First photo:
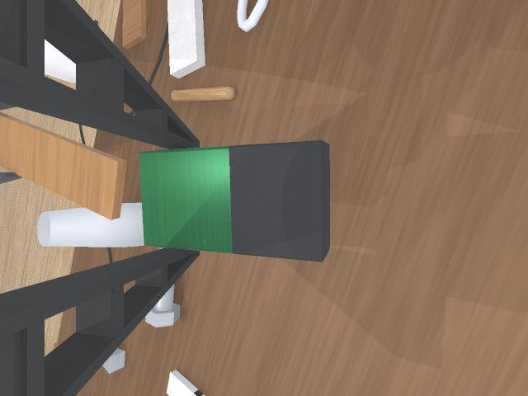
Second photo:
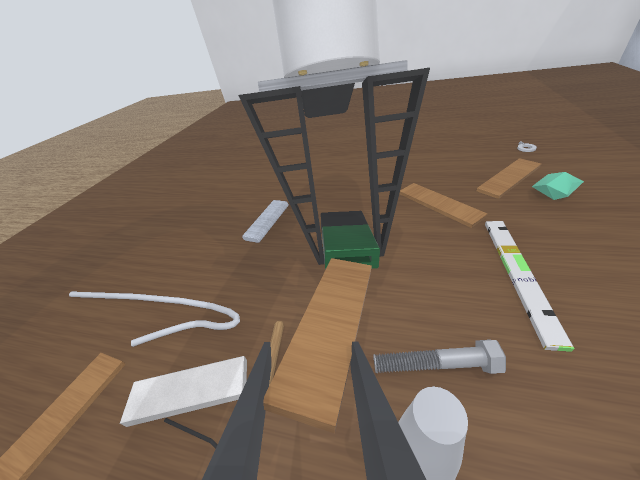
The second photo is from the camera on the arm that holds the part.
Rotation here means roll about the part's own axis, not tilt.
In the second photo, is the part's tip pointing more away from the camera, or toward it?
Away
